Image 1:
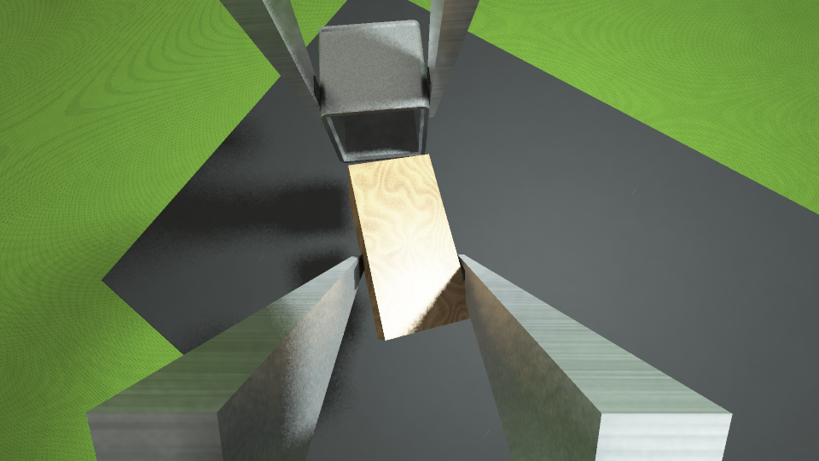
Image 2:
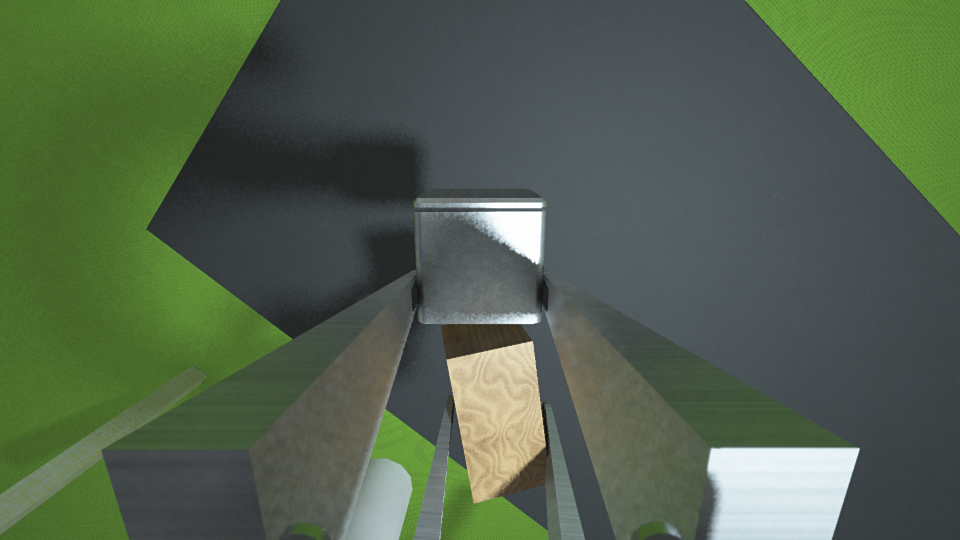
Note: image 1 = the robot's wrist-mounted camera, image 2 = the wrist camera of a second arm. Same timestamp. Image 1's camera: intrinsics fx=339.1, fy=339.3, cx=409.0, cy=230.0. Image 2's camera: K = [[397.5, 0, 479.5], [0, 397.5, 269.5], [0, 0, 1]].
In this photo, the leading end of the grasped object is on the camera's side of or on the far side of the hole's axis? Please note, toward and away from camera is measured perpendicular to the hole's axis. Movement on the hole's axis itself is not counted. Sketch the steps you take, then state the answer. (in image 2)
Image 2: tip at (482, 332), hole at (480, 302)
Image 1: tip at (385, 177), hole at (379, 138)
Let g be the gap along the axis, d the offset away from image 2's camera, and s the offset to the right in image 2
s ≈ 1.2 mm
In image 2 it looks 14.0 mm out along the axis: 0.94 g - 0.35 d = 14.0
In image 1 it looks 18.8 mm out along the axis: 0.87 g + 0.5 d - 0.02 s = 18.8
Solving: g = 17.5 mm, d = 7.1 mm
Answer: Far side
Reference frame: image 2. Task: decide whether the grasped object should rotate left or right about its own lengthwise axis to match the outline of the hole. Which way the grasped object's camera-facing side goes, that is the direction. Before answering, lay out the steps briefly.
Across its tip, its midline runs from (443, 341) to (521, 324)
Matched to the hole, that would run from (443, 338) to (522, 327)
So it's rolled about 10° right
Answer: Left
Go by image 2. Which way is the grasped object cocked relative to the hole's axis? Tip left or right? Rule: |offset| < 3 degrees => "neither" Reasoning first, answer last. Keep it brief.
Tip at (482, 332)
50 mm back along its center line: (497, 425)
If it were straight, that would be at (482, 426)
The difference has a component of 14.7 px right
At about 2.03 px/mm, that's 14.7 / 2.03 = 7.2 mm
Its rear end leans asin(7.2 / 50) = 8° that way, so its tip points left
Answer: Left
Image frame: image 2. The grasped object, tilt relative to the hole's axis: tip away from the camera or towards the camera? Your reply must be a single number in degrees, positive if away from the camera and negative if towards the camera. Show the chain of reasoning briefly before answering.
Tip at (482, 332)
50 mm back along its center line: (497, 425)
If it were straight, that would be at (482, 426)
The difference has a component of 0.1 px towards the camera
At about 1.32 px/mm, that's 0.1 / 1.32 = 0.1 mm
Its rear end leans asin(0.1 / 50) = 0° that way
Answer: 0
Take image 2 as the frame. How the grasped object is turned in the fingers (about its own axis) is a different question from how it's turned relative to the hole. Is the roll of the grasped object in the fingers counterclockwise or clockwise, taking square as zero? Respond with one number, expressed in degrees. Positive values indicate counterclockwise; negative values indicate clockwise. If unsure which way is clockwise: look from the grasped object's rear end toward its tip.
-9
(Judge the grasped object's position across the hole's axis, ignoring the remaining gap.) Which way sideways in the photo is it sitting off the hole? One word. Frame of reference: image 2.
right
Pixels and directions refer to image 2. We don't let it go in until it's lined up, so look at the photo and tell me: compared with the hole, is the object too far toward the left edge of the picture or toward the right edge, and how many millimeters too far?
Toward the right edge, 1.2 mm
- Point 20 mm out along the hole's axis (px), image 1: (382, 176)
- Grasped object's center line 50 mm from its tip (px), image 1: (409, 276)
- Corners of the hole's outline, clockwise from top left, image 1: (329, 118), (421, 111), (418, 154), (346, 160)
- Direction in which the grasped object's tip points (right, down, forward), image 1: [-0.23, -0.94, 0.25]
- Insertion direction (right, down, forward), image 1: [-0.09, -0.96, 0.25]
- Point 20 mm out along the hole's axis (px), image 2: (480, 344)
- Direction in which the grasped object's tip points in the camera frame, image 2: [-0.15, -0.95, -0.27]
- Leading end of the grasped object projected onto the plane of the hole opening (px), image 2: (482, 296)
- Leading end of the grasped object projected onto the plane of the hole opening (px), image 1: (383, 145)
